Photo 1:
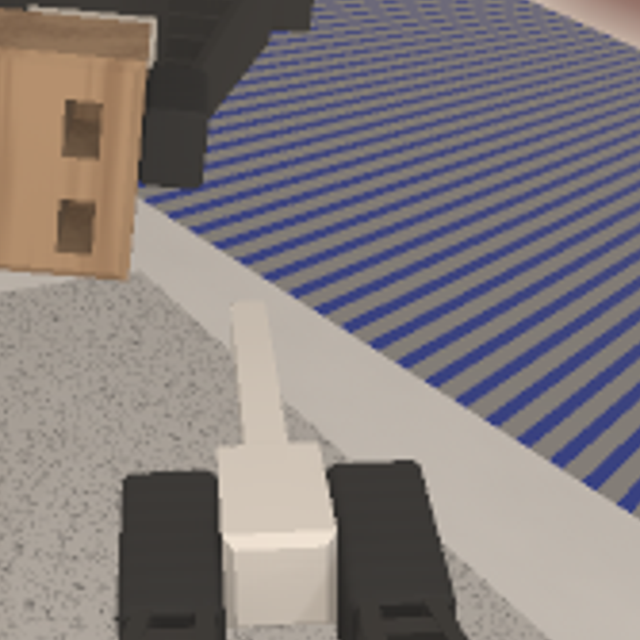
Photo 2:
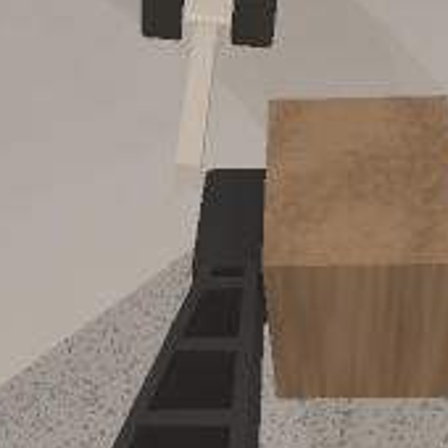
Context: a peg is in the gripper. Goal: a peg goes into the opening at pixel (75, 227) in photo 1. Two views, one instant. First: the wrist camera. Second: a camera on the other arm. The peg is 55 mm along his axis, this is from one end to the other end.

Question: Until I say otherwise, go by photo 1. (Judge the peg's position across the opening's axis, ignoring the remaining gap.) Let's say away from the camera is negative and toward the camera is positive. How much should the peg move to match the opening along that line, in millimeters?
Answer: +8.7 mm
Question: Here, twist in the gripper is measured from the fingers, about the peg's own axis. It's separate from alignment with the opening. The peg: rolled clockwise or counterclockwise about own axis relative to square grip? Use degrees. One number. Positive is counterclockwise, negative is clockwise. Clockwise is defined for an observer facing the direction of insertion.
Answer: 0.0
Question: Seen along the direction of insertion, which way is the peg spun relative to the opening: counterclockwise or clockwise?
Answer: It's spun counterclockwise.
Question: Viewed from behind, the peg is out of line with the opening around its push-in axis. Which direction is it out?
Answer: Counterclockwise
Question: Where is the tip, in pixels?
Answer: (248, 326)
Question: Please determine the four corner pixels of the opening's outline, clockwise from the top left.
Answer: (59, 198), (95, 202), (91, 255), (56, 252)
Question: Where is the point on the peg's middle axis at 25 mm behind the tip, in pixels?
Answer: (260, 421)
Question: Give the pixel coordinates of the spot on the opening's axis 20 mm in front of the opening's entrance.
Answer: (62, 284)
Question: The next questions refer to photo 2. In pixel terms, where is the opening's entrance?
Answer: (326, 197)
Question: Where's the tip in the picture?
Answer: (187, 177)
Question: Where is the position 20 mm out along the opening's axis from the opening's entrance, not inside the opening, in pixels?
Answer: (323, 105)
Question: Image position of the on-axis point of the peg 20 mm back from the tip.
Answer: (198, 96)
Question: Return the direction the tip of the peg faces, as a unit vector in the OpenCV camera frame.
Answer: [-0.01, 0.65, -0.76]
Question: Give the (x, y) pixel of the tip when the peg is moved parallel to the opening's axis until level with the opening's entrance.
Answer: (180, 229)
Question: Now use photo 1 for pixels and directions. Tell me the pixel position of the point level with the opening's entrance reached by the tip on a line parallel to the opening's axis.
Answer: (244, 293)
